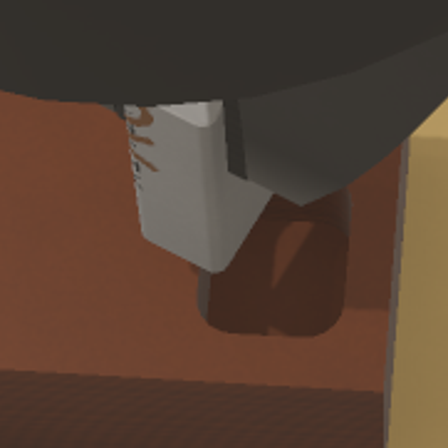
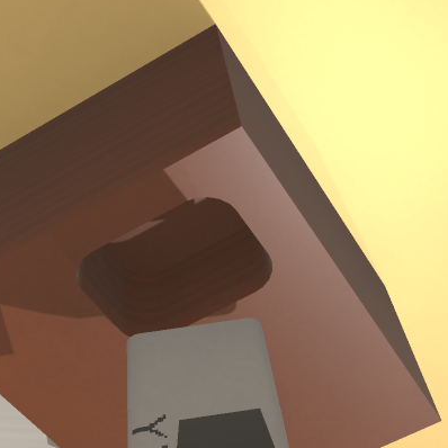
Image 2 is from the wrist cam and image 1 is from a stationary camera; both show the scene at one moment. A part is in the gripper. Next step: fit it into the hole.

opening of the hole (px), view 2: (175, 272)
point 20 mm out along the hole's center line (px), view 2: (187, 414)
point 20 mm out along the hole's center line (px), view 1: (266, 157)
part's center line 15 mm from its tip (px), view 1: (207, 132)
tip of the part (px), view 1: (213, 201)
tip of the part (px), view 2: (197, 358)
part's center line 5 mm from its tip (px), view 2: (201, 393)
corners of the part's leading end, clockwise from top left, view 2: (124, 334), (260, 314), (266, 381), (138, 400)
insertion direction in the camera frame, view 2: [-0.08, -0.49, 0.87]

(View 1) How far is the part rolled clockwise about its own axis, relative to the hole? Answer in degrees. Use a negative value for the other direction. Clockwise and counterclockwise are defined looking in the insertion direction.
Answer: 25

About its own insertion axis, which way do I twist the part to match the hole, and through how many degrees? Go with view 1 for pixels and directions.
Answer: Counterclockwise, through 25 degrees.

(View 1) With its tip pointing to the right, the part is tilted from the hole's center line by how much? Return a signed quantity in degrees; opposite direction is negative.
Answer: -1
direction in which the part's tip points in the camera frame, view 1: [0.00, 0.33, 0.94]

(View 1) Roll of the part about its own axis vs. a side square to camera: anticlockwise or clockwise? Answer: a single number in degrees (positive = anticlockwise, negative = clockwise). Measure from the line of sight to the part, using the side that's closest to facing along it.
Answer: -34
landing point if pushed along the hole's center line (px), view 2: (192, 311)
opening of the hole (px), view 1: (274, 250)
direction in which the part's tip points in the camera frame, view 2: [-0.08, -0.46, 0.88]
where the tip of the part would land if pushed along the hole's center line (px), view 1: (217, 234)

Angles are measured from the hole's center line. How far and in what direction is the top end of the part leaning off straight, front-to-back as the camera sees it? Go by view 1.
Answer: 2° toward the camera

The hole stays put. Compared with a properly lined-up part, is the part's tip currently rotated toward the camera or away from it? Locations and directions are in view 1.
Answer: The tip is rotated 2° away from the camera.
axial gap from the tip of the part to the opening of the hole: 7.4 mm

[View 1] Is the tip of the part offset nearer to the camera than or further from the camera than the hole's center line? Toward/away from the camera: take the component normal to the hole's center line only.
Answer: further

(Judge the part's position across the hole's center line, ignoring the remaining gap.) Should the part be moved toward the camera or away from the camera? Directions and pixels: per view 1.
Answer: toward the camera

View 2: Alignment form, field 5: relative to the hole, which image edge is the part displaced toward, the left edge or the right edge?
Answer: Right edge

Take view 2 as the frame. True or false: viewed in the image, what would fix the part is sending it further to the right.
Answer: False

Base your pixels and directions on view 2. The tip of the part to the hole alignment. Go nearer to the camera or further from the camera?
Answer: nearer

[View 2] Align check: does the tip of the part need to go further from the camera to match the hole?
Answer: no
